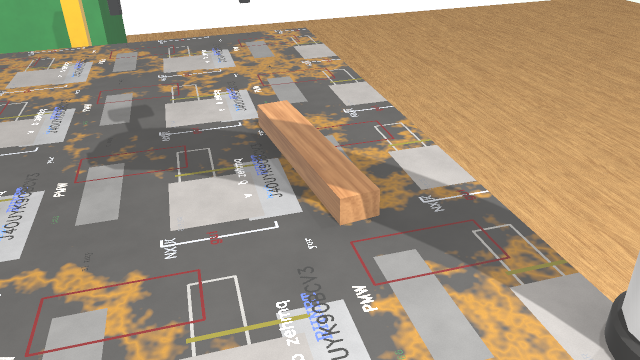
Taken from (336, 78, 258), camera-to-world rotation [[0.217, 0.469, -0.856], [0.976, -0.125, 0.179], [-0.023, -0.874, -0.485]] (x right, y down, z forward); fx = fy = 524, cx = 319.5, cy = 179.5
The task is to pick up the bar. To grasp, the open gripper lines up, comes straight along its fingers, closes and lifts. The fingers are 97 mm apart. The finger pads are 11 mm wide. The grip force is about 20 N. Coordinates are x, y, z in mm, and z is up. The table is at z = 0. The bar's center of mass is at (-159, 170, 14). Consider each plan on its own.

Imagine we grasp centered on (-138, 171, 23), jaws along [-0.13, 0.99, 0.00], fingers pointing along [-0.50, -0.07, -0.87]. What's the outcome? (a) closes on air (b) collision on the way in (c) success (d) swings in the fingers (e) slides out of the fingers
c

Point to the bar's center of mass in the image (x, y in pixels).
(308, 151)

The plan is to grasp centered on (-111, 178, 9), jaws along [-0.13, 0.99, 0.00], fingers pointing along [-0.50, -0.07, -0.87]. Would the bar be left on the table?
No.

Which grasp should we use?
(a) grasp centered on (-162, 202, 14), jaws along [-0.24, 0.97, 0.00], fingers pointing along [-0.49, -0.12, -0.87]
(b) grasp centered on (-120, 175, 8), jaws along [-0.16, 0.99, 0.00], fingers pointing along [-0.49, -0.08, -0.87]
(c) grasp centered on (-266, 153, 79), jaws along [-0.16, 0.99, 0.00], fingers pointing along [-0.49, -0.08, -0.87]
(b)

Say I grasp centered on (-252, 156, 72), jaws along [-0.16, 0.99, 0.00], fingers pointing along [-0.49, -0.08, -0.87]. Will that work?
No

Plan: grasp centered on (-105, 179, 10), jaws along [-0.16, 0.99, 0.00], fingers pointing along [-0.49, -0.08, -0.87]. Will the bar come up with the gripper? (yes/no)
yes

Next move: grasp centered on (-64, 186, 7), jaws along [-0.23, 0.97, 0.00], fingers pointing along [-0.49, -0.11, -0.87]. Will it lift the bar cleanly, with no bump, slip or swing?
Yes.

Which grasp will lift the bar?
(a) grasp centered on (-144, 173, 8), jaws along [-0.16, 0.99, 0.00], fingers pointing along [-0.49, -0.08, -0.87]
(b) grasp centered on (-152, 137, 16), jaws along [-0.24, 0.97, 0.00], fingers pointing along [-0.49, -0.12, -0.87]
(a)
